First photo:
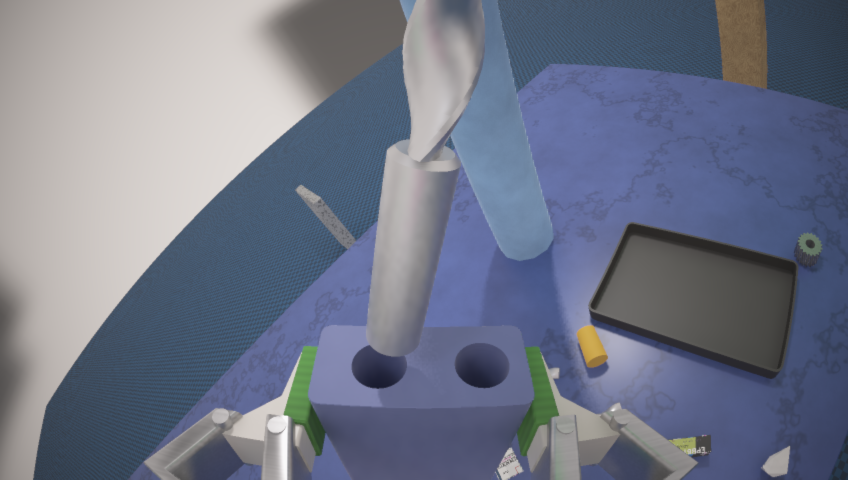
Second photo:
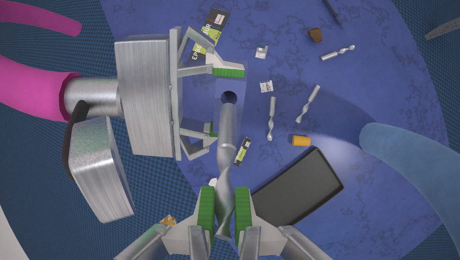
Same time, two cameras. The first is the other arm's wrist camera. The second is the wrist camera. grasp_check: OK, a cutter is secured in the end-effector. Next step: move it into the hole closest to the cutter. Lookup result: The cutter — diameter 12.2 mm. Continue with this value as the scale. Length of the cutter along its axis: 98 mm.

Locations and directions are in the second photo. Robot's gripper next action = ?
Swing the cutter's tail end 6 degrees left and 9 degrees toward the camera, pivoting on its leading end. Move the cutter 1.2 mm left and 3.7 mm toward the camera. Then guide it straight in.
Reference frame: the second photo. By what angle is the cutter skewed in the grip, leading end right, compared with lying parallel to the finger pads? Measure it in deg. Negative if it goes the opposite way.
1
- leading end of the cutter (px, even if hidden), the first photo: [392, 339]
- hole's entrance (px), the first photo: [379, 365]
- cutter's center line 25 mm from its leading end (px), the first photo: [408, 247]
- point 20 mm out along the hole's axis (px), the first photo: [371, 310]
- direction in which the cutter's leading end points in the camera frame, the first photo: [-0.17, 0.83, 0.53]
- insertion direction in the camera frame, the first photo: [-0.01, 0.79, 0.61]
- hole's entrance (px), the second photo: [228, 98]
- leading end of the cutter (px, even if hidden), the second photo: [228, 108]
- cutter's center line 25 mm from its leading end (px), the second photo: [227, 130]
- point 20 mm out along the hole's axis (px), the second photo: [226, 110]
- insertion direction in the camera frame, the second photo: [0.09, -0.55, 0.83]
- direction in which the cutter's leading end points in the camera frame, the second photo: [0.02, -0.68, 0.73]
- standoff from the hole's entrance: 9.5 mm
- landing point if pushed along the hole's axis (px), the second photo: [229, 102]
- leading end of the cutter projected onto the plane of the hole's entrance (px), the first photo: [394, 362]
